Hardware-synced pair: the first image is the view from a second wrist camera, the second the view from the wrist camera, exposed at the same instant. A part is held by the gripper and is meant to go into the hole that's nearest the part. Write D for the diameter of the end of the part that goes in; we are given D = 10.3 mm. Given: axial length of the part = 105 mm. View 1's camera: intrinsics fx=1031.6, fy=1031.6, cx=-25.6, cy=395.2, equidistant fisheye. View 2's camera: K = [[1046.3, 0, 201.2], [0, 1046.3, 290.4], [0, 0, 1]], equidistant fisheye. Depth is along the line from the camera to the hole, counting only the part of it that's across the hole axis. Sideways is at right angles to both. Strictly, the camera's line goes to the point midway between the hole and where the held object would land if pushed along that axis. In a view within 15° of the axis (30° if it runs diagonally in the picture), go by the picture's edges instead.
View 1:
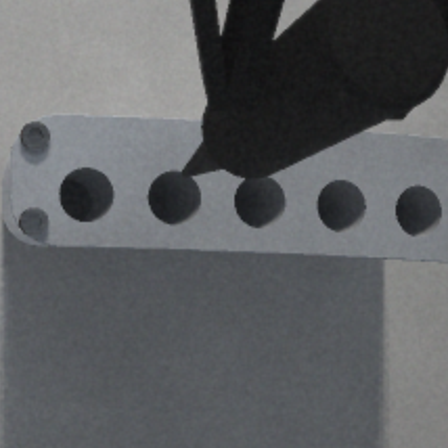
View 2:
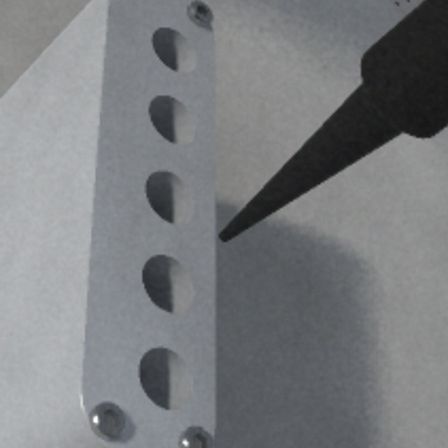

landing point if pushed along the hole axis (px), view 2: (150, 286)
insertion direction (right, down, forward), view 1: [0.00, -0.15, 0.99]
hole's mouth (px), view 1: (174, 197)
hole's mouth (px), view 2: (168, 283)
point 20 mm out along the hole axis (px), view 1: (192, 194)

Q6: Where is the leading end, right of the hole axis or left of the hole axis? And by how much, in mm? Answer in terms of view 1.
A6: left, 1.9 mm

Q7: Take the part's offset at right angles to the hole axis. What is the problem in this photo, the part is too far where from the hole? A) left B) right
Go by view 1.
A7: A

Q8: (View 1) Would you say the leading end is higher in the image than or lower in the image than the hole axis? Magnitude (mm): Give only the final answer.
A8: higher, 4.2 mm

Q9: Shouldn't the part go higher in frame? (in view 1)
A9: No
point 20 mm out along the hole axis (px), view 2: (231, 241)
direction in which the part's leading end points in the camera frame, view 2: [-0.53, 0.41, 0.74]
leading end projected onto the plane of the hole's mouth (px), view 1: (166, 179)
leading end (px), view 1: (186, 172)
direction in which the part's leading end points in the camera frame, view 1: [-0.01, -0.07, 1.00]
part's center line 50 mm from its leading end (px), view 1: (252, 127)
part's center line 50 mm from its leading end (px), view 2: (410, 85)

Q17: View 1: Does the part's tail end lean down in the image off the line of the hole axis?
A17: no

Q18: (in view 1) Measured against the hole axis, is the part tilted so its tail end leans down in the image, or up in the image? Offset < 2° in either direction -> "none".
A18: up
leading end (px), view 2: (223, 237)

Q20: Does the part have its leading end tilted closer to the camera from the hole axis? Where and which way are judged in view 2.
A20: no

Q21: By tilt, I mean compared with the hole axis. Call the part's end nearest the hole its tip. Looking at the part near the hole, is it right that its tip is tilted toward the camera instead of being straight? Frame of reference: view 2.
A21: No
